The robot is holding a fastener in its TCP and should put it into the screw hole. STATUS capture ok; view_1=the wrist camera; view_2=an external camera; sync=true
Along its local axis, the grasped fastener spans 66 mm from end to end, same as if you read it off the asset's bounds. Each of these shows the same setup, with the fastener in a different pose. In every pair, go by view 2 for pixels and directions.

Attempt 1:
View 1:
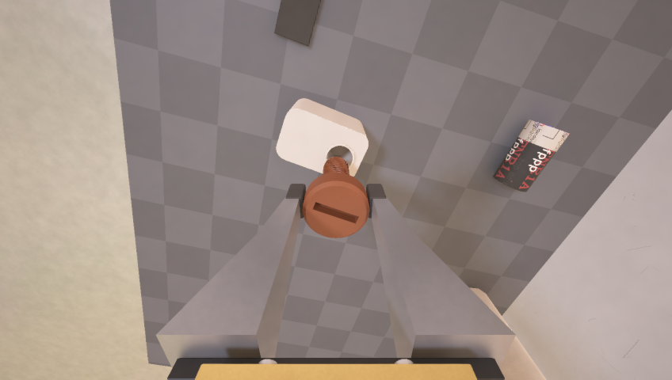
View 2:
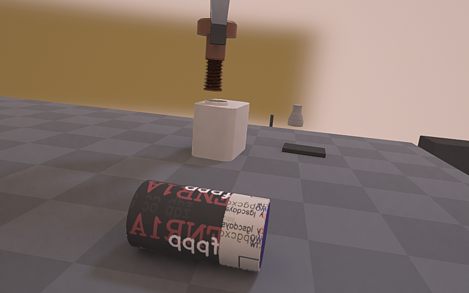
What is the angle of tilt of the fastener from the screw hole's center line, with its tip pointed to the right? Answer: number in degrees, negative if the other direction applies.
0

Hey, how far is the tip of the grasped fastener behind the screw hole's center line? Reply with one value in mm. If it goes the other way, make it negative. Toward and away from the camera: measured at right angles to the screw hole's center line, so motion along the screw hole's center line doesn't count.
3

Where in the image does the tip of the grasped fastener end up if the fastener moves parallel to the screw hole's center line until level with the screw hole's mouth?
(212, 100)

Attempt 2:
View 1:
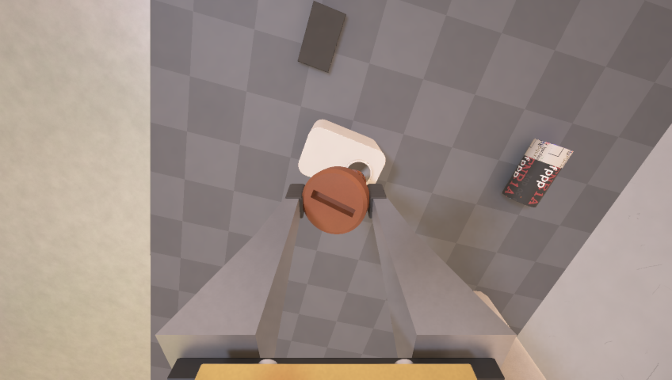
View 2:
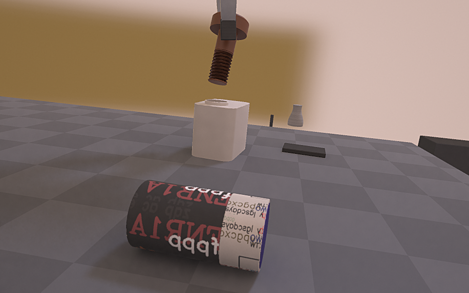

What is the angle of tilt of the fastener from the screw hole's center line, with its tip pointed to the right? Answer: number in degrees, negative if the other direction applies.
-8

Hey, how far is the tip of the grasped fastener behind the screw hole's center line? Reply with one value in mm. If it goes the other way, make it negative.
5

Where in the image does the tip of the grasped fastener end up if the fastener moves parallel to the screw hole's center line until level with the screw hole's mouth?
(216, 100)
